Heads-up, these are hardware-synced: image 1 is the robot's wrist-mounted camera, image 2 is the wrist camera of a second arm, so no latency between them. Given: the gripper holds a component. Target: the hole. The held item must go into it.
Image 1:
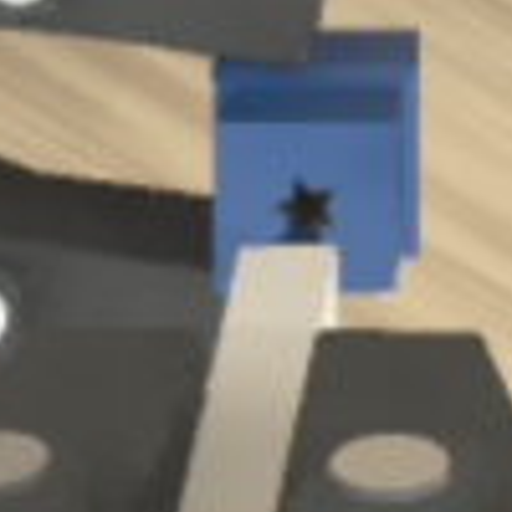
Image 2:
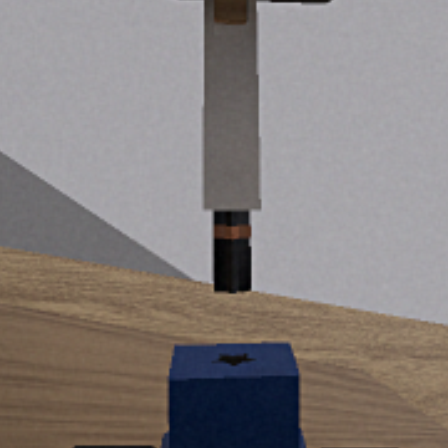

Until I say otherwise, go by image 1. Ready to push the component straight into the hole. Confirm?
Yes. It's lined up and straight, so slide it straight in.
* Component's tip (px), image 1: [298, 242]
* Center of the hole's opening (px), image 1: [306, 208]
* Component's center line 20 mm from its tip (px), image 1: [273, 365]
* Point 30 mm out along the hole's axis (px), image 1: [269, 387]
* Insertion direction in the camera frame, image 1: [-0.04, -0.16, 0.99]
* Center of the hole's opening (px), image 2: [233, 359]
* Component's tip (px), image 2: [232, 290]
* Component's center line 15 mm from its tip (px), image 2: [231, 144]
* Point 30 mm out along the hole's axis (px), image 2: [231, 66]
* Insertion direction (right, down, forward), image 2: [-0.02, 0.99, 0.15]
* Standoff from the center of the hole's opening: 7.3 mm
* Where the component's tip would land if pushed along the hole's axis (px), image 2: [232, 359]
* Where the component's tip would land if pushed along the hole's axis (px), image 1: [305, 207]
